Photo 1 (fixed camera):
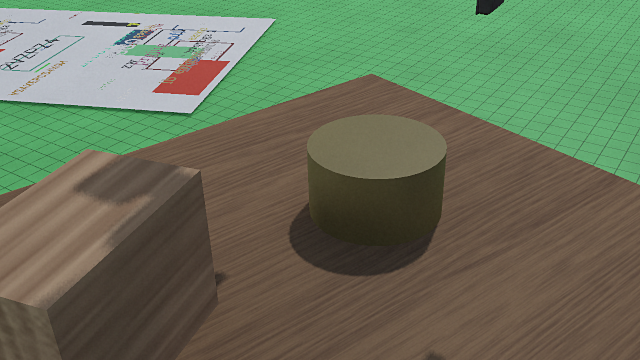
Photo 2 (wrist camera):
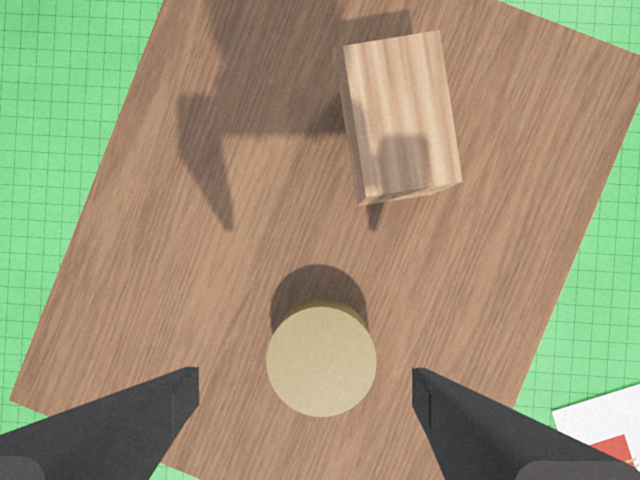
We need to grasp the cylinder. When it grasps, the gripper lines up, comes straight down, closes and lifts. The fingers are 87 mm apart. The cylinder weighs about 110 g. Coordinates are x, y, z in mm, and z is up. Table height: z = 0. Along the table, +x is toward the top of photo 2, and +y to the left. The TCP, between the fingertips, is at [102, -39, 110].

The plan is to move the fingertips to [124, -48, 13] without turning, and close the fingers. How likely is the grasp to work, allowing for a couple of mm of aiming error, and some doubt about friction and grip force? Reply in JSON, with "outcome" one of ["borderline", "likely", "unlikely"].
{"outcome": "unlikely"}

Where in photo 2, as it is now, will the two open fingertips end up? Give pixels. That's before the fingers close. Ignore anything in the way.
[261, 295] and [393, 295]

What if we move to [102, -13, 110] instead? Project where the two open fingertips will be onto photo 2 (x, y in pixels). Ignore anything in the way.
[135, 385] and [346, 386]

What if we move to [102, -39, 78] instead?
[220, 361] and [397, 361]

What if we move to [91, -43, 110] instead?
[208, 410] and [421, 412]
